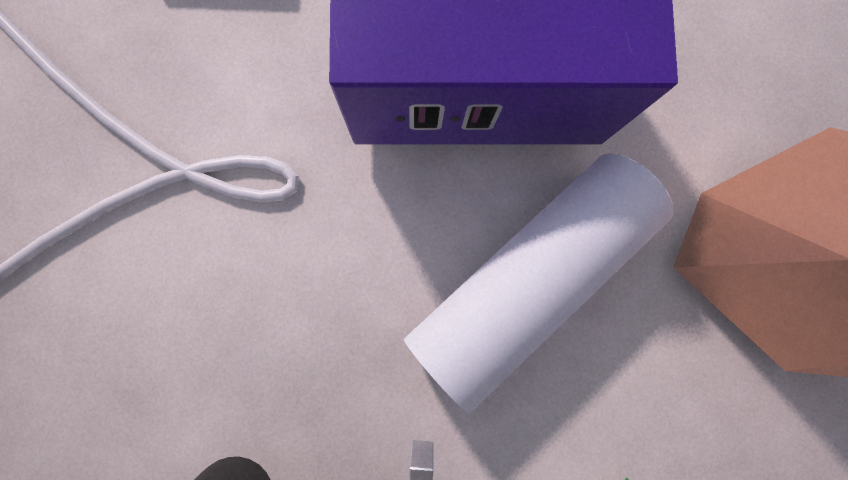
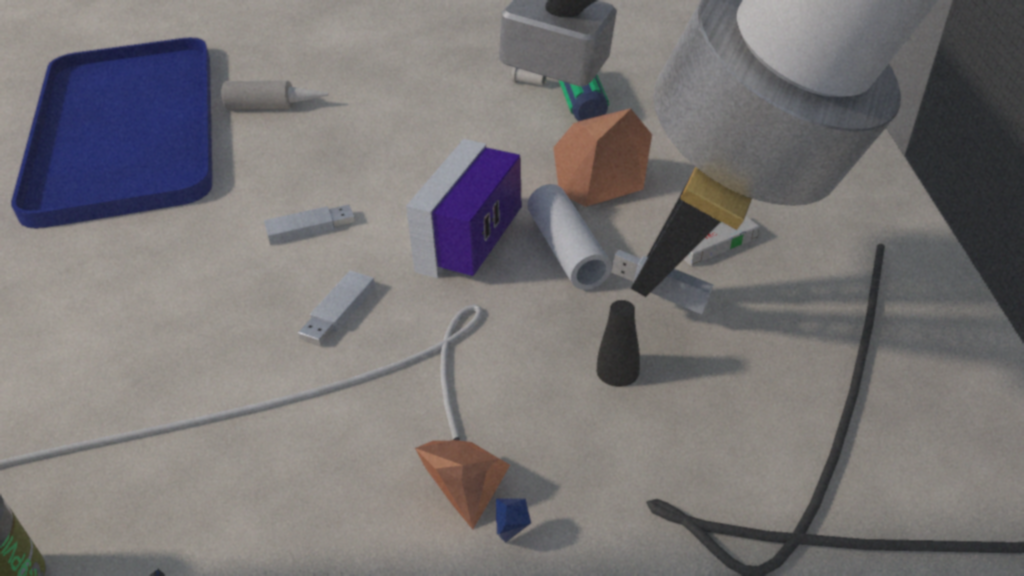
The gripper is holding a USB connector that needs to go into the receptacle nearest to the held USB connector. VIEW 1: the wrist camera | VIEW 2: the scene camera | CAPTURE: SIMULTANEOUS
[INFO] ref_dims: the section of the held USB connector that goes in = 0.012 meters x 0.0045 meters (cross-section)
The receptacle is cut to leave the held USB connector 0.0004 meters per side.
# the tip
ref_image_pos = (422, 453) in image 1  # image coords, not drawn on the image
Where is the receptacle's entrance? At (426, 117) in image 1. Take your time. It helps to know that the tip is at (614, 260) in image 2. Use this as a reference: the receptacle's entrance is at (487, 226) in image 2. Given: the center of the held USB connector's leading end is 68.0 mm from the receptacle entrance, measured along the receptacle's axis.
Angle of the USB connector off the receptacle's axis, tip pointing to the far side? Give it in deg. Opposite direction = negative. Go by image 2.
-1
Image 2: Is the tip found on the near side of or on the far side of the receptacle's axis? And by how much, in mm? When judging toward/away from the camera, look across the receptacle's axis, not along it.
0.6 mm to the near side
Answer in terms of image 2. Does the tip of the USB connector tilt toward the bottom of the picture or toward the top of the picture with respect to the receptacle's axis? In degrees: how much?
9° up
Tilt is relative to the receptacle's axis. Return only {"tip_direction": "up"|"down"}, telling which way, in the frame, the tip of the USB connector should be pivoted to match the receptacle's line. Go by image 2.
{"tip_direction": "down"}
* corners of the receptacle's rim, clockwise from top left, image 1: (413, 106), (440, 106), (437, 128), (413, 128)
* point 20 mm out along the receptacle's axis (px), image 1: (427, 211)
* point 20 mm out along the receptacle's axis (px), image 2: (523, 235)
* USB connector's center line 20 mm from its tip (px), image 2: (653, 276)
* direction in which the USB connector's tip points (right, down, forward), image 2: [-0.88, -0.39, 0.28]
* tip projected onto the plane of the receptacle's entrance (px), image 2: (485, 229)
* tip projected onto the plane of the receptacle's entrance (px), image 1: (419, 119)
